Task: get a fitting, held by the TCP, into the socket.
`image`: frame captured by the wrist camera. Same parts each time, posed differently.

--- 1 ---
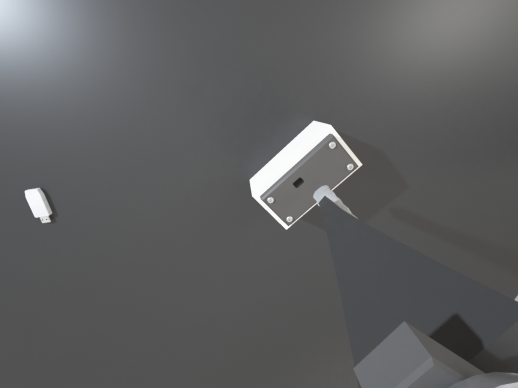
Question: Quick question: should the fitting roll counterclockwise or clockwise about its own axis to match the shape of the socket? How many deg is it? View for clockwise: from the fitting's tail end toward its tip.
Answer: 0°
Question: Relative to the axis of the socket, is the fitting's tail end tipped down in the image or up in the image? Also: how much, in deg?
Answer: Up, 2°
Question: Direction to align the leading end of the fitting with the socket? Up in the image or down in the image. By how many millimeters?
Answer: Up, 2.4 mm
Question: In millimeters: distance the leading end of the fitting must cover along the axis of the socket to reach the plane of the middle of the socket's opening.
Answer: 10.9 mm

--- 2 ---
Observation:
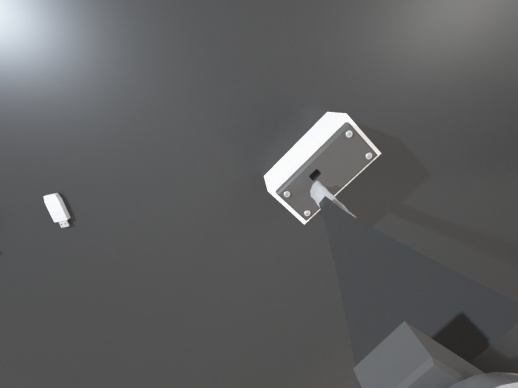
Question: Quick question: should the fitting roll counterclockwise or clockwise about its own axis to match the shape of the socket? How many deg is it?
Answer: Clockwise, 31°
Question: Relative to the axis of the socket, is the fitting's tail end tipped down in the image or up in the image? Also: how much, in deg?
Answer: Down, 1°
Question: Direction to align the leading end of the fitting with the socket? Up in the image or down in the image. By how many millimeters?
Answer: Up, 7.5 mm
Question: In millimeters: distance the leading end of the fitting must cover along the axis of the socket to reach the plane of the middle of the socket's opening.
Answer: 5.3 mm

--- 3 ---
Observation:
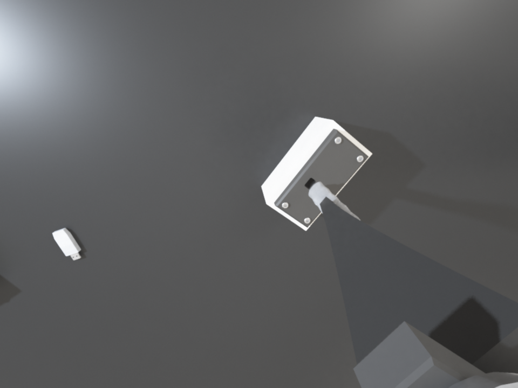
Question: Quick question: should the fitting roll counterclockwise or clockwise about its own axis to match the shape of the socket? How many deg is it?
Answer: 0°
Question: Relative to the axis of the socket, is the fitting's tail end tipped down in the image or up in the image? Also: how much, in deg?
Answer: 0°
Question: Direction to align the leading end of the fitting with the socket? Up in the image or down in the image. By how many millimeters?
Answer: 0.0 mm
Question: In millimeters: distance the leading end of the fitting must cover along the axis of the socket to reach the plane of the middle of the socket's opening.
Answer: 8.1 mm

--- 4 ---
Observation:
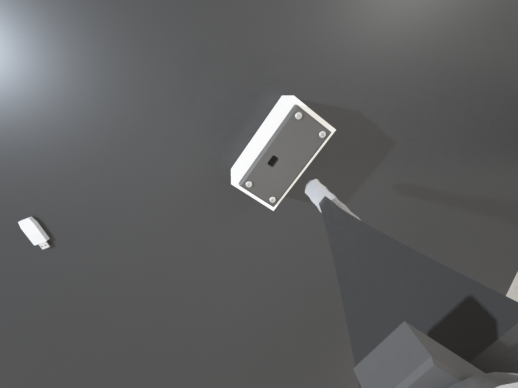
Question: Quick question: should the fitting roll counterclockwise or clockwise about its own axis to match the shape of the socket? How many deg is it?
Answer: Counterclockwise, 1°
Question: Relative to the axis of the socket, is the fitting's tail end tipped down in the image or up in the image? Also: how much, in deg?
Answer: Down, 1°
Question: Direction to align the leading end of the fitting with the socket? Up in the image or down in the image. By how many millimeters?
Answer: Up, 14.0 mm
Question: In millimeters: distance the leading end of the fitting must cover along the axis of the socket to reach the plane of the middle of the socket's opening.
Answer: Unclear at this size: roughly 0 to 17 mm. A closer look would help.

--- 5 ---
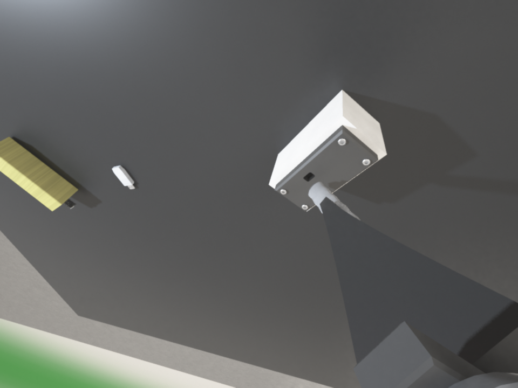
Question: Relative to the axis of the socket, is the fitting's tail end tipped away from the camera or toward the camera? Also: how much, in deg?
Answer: Toward, 23°
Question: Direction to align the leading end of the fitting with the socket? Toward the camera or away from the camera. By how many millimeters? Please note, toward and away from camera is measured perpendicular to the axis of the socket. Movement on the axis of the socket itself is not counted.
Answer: Toward, 2.6 mm
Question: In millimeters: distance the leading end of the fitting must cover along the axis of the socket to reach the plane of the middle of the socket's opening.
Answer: 7.6 mm

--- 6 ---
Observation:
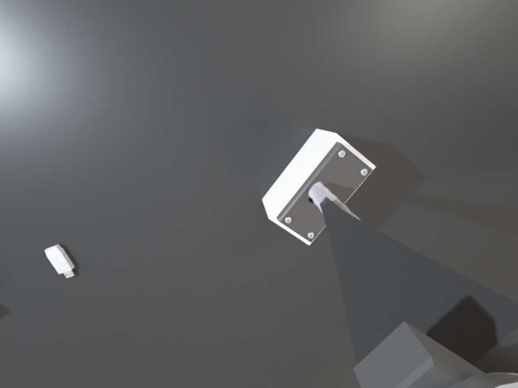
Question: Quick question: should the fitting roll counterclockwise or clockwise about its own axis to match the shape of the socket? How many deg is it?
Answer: 0°
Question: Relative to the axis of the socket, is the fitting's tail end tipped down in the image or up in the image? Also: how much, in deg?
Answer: Down, 1°
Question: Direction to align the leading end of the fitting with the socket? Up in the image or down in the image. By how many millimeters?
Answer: Down, 8.5 mm
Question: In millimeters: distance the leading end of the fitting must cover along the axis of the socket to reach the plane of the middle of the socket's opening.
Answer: 0.2 mm

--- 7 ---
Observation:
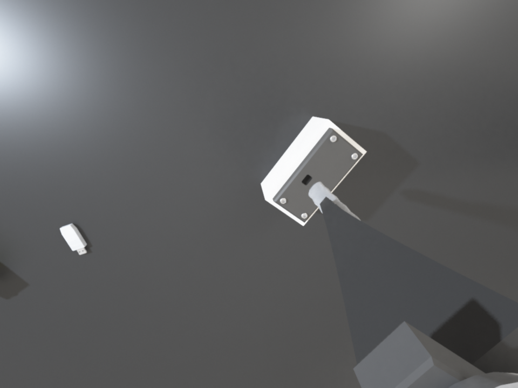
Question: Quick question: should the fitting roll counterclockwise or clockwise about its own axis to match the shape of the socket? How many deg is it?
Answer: 0°
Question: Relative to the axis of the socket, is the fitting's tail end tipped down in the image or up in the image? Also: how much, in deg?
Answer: 0°
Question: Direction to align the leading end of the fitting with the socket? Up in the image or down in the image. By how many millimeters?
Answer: 0.0 mm
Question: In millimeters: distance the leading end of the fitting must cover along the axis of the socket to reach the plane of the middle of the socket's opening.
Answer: 17.9 mm

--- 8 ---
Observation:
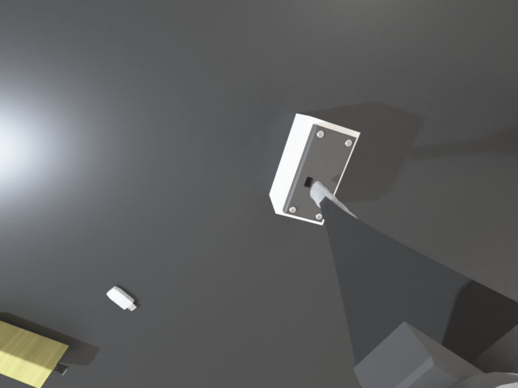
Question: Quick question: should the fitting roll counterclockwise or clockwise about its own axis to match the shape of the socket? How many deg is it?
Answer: 0°
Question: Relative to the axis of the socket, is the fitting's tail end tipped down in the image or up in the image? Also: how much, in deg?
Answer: 0°
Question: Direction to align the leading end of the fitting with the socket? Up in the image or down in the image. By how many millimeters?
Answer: 0.0 mm
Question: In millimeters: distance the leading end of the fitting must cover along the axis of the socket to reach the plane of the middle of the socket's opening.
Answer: 11.9 mm
